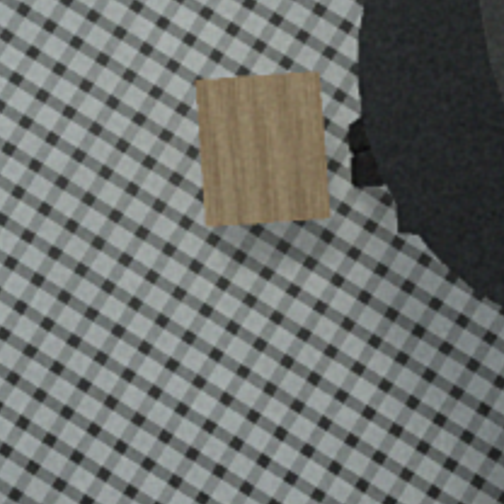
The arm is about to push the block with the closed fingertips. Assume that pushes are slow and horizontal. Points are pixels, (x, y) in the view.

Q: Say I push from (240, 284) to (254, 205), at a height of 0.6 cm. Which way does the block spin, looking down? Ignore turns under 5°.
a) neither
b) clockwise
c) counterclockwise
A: a
